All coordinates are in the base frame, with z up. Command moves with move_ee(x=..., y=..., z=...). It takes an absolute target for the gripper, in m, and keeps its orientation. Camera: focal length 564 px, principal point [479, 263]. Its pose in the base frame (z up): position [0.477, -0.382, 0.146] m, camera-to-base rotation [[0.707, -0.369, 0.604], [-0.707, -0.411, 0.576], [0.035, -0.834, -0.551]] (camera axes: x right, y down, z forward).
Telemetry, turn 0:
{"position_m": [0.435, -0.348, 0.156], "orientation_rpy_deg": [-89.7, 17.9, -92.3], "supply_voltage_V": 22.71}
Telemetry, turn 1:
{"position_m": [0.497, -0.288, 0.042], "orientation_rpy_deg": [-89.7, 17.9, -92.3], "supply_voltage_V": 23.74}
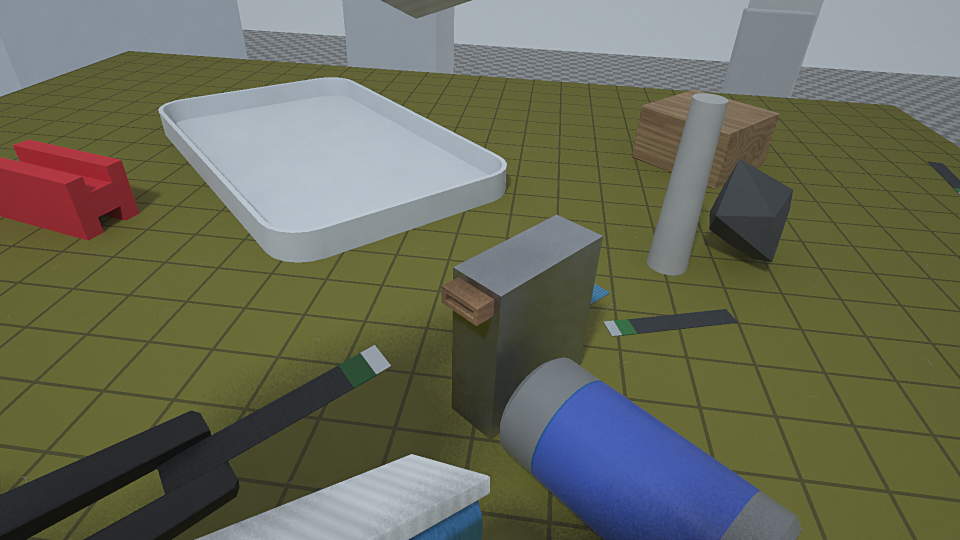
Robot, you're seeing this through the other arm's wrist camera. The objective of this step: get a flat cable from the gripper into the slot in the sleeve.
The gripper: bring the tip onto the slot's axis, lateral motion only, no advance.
move_ee(x=0.497, y=-0.293, z=0.050)
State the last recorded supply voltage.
23.74 V
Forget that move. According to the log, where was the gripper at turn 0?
[0.435, -0.348, 0.156]
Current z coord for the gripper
0.042
